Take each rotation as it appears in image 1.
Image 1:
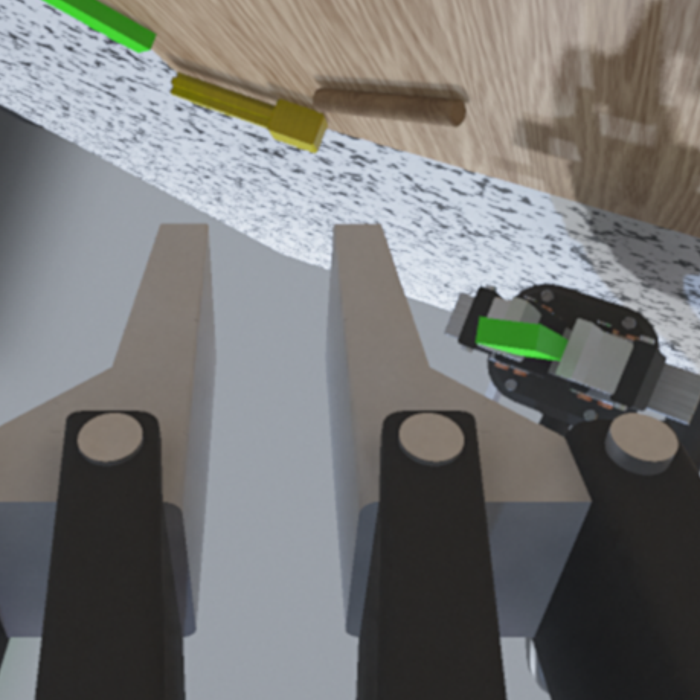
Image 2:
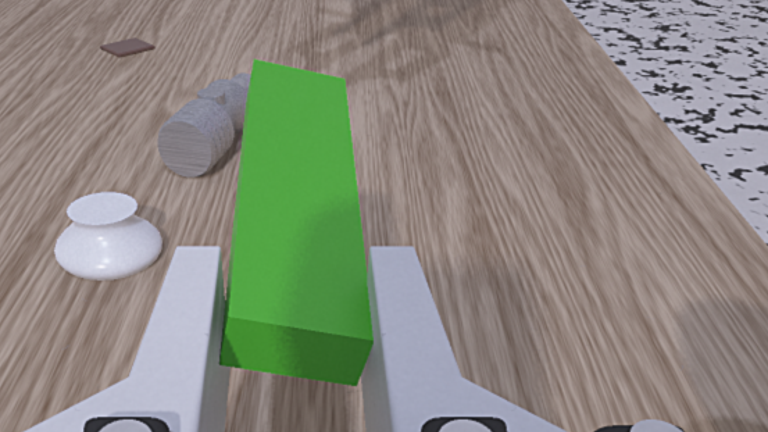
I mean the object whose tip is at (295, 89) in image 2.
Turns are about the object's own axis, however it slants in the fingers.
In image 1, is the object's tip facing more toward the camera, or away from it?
Toward
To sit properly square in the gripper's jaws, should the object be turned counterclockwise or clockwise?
Clockwise
